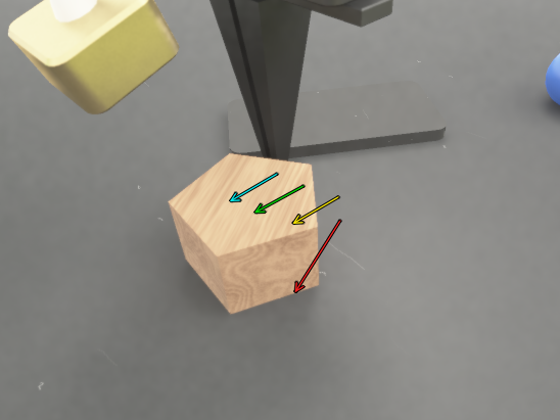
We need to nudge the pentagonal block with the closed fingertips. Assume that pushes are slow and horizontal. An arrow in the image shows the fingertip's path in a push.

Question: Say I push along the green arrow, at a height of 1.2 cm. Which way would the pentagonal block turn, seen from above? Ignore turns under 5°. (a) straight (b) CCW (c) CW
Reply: b
